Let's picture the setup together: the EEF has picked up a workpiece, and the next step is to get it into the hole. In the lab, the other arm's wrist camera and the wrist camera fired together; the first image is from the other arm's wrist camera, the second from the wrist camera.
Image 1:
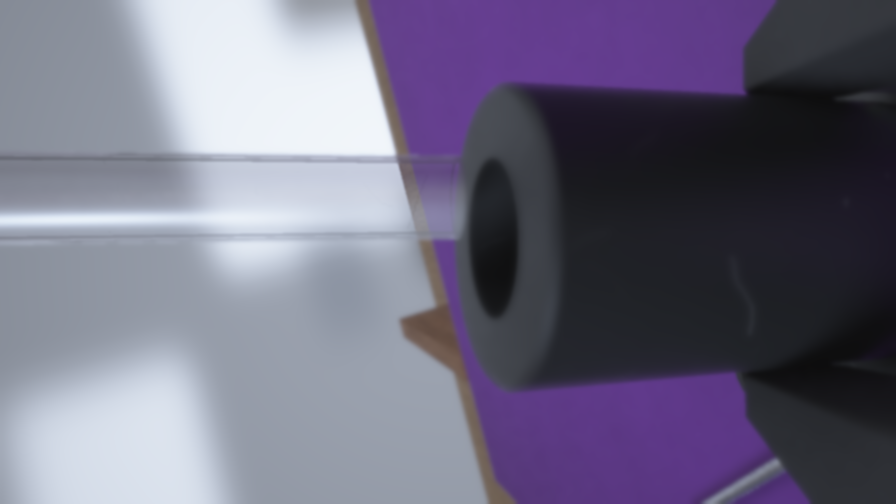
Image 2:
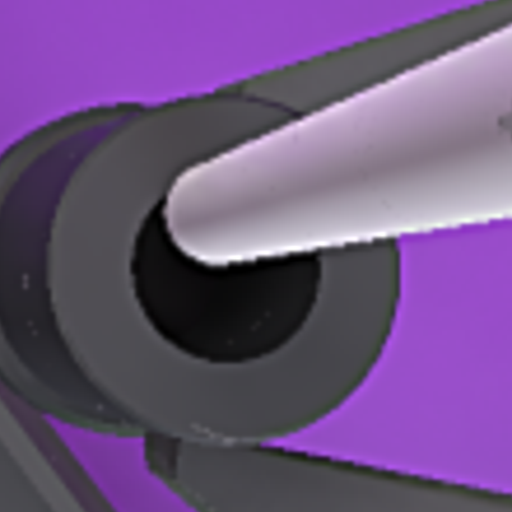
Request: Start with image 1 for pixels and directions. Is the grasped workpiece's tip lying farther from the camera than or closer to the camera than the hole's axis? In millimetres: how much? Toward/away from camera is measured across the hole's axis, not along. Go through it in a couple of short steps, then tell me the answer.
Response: Image 1: tip at [457, 197], hole at [490, 238]
Image 2: tip at [216, 213], hole at [225, 268]
Let g be the gap along the axis, d the offset away from image 1's camera, and s the offset downward in image 1
s ≈ -3.0 mm
In image 1 it looks 2.3 mm out along the axis: 0.95 g + 0.31 d + 0.01 s = 2.3
In image 2 it looks -0.4 mm out along the axis: 0.21 g - 0.95 d - 0.24 s = -0.4
Solving: g = 1.9 mm, d = 1.6 mm
Final answer: Farther, 1.6 mm
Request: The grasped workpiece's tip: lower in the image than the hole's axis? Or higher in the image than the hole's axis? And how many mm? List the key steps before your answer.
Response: Tip at [457, 197], hole at [490, 238]
Gap along the axis ≈ 2.0 mm
Pushed straight in, it lands at [483, 197]
Its miss has a component of 41.2 px up in the image
Scale that way ≈ 13.79 px/mm
Offset = 41.2 / 13.79 = 3.0 mm
Final answer: Higher, 3.0 mm
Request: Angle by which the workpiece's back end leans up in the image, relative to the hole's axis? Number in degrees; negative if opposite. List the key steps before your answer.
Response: Tip at [457, 197]
20 mm back along its center line: [164, 197]
If it were straight, that would be at [157, 197]
The difference has a component of 0.7 px up in the image
At about 15.28 px/mm, that's 0.7 / 15.28 = 0.0 mm
Its back end leans asin(0.0 / 20) = 0° that way
Final answer: 0
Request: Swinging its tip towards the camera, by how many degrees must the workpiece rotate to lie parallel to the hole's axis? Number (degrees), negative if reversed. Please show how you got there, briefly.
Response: If it were straight, the workpiece would be seen about 75° from end-on
It's seen about 79° from end-on
Its back end leans 79 - 75 = 4° farther from the camera, so its tip points closer to the camera
Final answer: -4
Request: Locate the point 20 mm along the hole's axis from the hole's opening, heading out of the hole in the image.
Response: [186, 244]
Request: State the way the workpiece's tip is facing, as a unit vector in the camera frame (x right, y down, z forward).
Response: [0.99, -0.02, 0.17]
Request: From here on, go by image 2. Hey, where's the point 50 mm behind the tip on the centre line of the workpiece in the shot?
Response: [389, 161]
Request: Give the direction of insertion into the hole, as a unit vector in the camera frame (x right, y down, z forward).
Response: [0.02, 0.10, 0.99]
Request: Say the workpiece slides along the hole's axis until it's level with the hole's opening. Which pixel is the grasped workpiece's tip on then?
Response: [209, 213]
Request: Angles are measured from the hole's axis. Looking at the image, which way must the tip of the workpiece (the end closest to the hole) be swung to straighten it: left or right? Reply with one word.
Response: left
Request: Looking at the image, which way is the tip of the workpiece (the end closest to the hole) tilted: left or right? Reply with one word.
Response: right
